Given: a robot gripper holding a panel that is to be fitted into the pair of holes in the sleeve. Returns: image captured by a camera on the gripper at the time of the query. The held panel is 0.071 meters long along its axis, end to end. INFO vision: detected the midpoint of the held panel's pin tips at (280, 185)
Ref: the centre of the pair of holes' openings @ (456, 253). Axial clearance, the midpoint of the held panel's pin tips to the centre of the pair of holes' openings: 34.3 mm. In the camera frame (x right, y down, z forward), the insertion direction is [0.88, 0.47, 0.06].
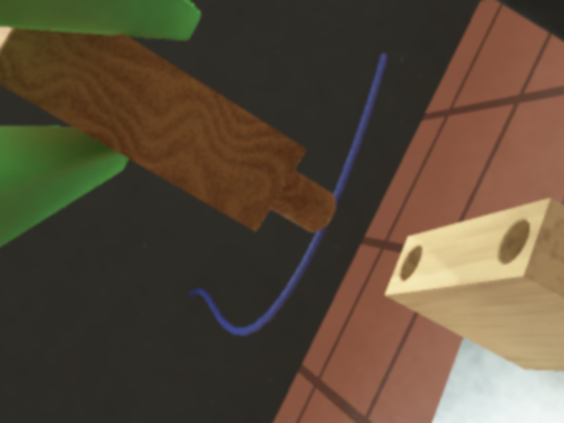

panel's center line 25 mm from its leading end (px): (188, 129)
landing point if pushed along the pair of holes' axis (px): (418, 259)
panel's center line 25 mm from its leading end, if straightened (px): (178, 131)
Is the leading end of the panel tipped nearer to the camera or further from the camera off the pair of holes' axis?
further
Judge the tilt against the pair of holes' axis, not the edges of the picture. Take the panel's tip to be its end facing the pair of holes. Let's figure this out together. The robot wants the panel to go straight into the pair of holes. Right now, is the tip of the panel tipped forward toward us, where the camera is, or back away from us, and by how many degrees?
Back away from us, 16 degrees.
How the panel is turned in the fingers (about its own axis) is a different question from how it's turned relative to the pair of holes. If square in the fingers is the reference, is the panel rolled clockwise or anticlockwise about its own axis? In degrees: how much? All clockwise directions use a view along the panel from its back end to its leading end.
anticlockwise, 9°
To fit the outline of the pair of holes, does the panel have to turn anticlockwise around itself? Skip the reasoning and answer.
yes
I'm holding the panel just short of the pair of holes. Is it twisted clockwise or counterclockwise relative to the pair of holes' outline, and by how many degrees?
Clockwise, 19 degrees.
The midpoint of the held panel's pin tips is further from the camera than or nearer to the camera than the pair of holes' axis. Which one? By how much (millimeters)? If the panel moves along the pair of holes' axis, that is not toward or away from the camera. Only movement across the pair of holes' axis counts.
further, 17 mm
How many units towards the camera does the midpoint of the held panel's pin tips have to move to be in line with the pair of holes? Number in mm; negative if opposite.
+17
